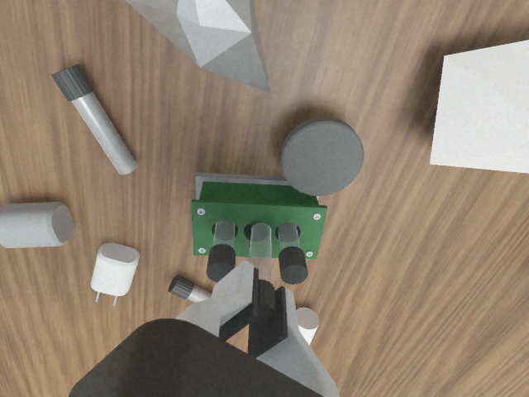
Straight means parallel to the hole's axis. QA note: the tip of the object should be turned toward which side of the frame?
Left
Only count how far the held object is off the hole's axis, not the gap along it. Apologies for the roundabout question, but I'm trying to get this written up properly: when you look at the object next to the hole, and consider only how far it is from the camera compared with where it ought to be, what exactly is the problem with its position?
It's too close to the camera
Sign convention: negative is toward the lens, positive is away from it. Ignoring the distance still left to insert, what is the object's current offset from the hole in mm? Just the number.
-3
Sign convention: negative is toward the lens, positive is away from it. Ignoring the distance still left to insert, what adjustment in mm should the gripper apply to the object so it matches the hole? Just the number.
3
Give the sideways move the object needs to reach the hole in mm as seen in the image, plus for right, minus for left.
-3 mm
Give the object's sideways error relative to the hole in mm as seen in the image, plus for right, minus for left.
+3 mm
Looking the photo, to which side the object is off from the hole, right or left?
Right
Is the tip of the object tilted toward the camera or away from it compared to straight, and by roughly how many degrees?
Away from the camera, 2.1°
